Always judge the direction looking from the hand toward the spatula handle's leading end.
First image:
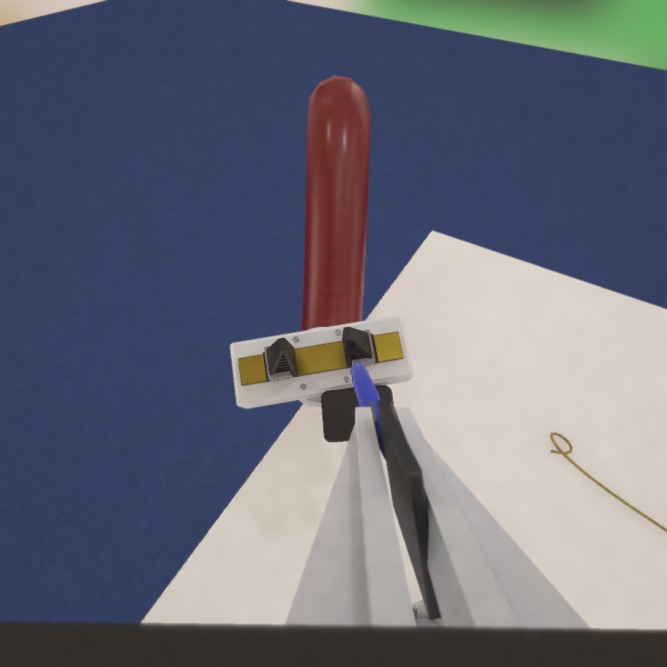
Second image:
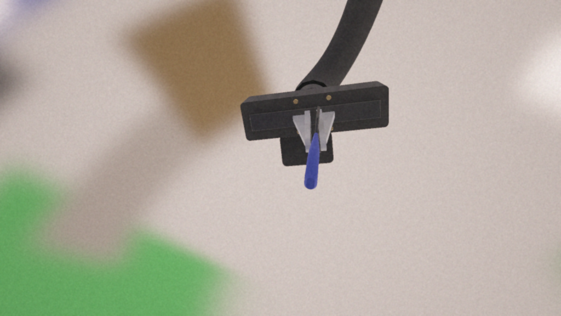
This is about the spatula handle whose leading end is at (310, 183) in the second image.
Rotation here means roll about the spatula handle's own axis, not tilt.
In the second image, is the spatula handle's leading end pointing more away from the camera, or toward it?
Toward
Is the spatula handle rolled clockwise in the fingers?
No
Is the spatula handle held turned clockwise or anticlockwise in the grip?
Anticlockwise
